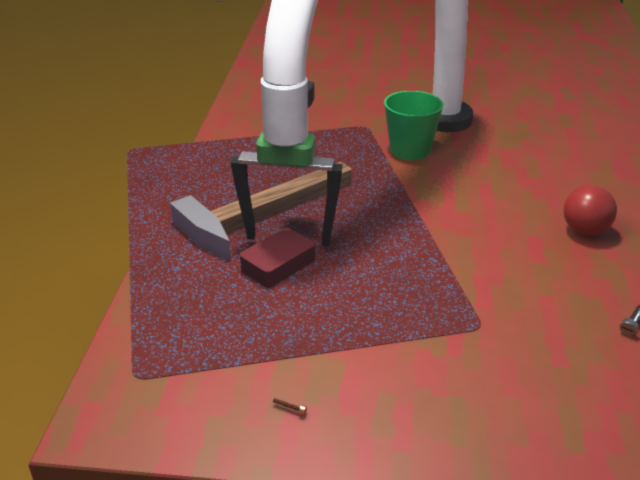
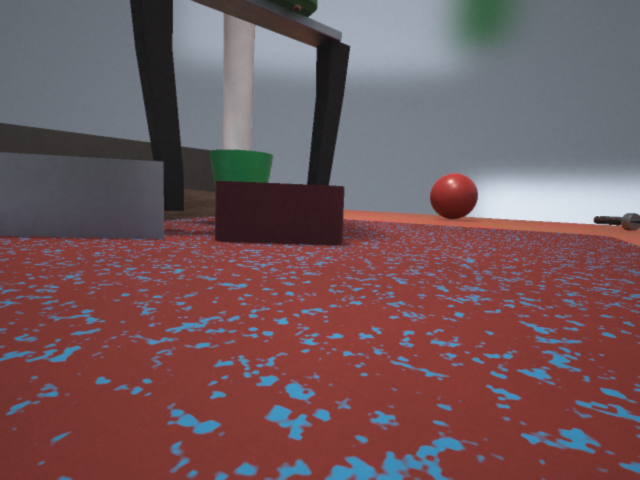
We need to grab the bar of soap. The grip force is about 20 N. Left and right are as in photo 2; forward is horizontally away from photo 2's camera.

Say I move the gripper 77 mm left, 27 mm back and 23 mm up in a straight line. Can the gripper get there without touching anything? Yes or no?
No
